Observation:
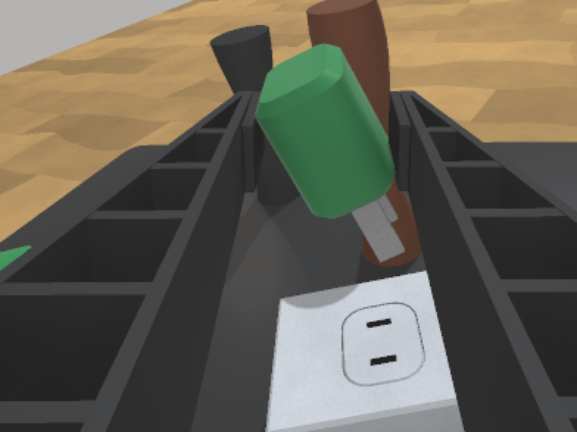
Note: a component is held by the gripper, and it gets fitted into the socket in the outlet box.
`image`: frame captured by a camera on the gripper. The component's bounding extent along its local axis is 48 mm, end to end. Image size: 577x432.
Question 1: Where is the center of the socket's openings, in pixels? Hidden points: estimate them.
[381, 340]

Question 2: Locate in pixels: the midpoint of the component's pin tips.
[389, 239]

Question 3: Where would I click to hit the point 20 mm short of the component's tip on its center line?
[352, 172]

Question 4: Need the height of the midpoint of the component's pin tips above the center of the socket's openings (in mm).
35.4

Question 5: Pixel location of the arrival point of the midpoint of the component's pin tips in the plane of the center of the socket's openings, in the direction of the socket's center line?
[415, 357]

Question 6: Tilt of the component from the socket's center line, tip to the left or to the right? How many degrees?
15.1° right

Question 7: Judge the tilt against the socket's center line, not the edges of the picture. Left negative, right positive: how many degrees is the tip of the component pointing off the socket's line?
15.1°

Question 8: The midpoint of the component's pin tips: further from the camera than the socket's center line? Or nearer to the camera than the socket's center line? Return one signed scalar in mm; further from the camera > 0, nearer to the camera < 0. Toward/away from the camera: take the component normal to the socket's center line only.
-7.7

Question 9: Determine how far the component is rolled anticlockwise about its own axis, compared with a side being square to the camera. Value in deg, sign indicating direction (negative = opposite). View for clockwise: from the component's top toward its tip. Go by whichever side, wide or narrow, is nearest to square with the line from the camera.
-11.8

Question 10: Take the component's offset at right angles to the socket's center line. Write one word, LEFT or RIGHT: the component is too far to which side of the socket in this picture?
RIGHT
